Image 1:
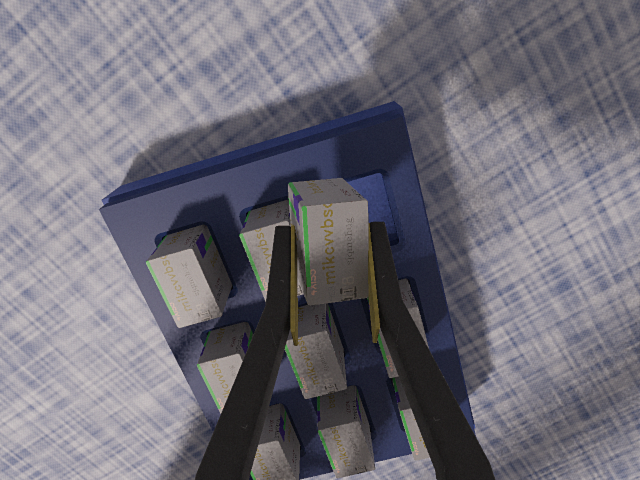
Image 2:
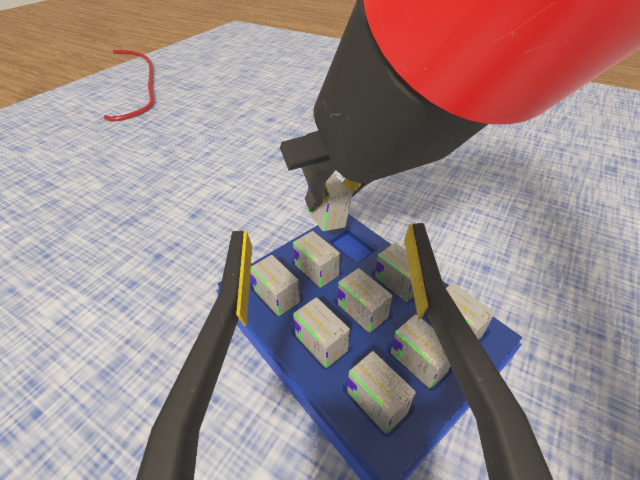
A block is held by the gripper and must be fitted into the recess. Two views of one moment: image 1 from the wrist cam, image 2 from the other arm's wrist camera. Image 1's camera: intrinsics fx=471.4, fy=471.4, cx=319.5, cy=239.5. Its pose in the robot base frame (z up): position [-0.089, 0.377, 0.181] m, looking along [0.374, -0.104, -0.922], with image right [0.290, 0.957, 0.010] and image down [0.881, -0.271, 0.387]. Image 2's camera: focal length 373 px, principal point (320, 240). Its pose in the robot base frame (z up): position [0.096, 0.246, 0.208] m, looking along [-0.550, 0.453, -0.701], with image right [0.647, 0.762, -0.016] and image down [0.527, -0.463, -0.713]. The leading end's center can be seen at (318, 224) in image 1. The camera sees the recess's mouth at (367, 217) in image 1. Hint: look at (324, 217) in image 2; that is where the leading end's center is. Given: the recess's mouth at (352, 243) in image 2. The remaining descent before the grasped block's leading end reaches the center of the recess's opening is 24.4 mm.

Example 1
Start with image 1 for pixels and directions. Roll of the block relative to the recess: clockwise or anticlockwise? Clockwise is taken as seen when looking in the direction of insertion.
Clockwise
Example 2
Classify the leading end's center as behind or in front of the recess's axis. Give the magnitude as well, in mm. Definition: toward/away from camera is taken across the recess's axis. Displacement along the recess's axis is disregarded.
10.0 mm in front
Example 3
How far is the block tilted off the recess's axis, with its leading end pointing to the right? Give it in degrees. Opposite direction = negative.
-11
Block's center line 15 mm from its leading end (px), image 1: (328, 241)
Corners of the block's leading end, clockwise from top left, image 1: (287, 182), (343, 177), (346, 262), (293, 268)
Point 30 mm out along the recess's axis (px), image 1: (378, 253)
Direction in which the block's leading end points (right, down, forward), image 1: [-0.19, -0.34, 0.92]
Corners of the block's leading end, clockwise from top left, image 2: (304, 208), (326, 204), (345, 227), (322, 231)
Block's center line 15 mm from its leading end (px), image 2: (328, 197)
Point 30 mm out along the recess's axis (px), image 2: (354, 209)
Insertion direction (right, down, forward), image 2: [0.02, 0.71, 0.70]
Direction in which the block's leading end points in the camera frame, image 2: [-0.13, 0.78, 0.61]
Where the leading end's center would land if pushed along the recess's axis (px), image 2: (325, 244)
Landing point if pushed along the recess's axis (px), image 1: (317, 198)
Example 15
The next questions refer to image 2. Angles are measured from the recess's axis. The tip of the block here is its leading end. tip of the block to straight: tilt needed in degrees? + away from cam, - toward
+7°
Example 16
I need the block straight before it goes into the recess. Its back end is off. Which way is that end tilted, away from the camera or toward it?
Away from the camera.
